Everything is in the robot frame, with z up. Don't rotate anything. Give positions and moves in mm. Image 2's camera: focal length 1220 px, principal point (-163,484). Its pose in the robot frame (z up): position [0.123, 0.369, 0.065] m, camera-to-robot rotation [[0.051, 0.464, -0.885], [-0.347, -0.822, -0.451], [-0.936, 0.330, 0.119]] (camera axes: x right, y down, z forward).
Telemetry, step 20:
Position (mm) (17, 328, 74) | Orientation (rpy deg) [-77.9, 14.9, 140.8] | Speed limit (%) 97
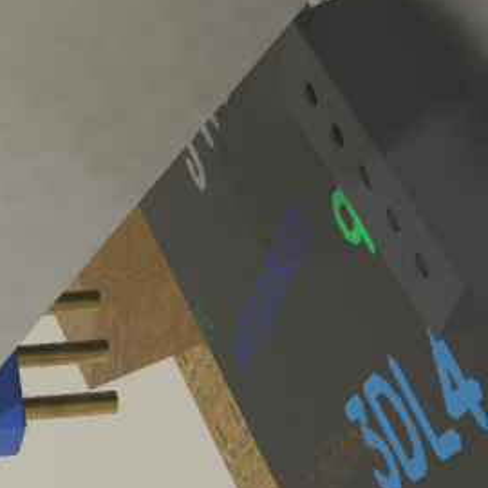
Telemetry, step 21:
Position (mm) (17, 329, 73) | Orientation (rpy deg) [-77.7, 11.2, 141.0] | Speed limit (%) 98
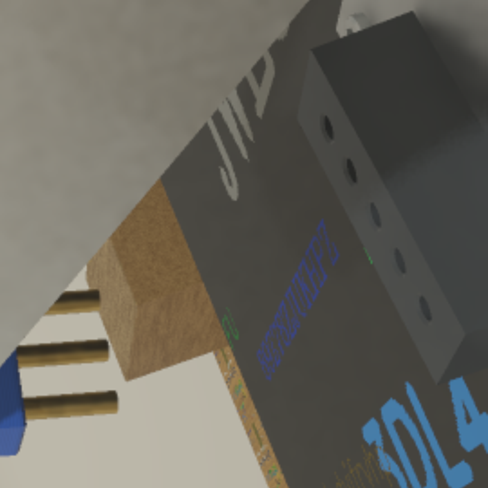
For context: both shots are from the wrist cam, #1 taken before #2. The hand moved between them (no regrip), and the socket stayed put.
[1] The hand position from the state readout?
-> (17, 329, 73)
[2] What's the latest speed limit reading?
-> 98%
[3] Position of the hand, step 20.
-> (17, 328, 74)
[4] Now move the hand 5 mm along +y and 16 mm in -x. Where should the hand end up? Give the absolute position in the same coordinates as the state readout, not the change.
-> (1, 334, 73)
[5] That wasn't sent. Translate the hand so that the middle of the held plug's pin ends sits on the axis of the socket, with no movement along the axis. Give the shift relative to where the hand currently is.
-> (-3, -3, 0)
